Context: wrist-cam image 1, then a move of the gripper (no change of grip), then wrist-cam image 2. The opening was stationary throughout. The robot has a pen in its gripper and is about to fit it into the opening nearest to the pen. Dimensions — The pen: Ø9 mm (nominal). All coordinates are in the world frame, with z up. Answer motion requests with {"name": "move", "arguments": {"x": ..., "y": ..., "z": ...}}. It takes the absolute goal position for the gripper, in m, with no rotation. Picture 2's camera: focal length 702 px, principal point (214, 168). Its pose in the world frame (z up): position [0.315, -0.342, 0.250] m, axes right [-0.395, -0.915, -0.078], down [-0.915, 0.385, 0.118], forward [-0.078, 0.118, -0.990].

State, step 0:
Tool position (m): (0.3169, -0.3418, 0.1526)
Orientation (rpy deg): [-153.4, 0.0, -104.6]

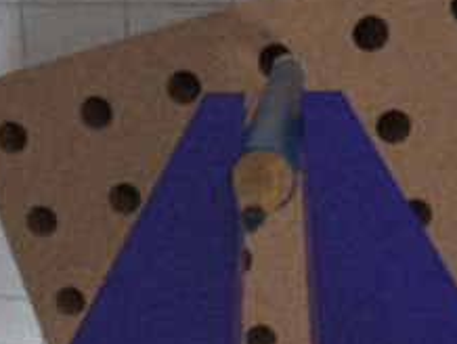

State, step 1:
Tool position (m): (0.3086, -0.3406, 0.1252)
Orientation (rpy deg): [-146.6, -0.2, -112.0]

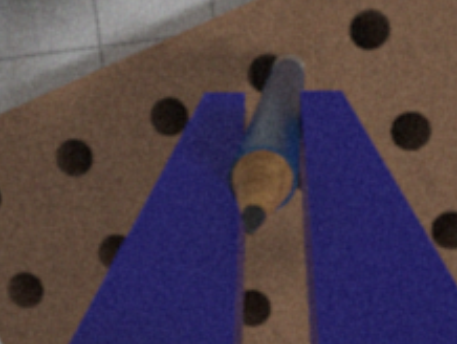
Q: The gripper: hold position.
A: {"name": "move", "arguments": {"x": 0.3086, "y": -0.3406, "z": 0.1252}}

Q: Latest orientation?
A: [-146.6, -0.2, -112.0]

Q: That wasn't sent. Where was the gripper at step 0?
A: (0.3169, -0.3418, 0.1526)
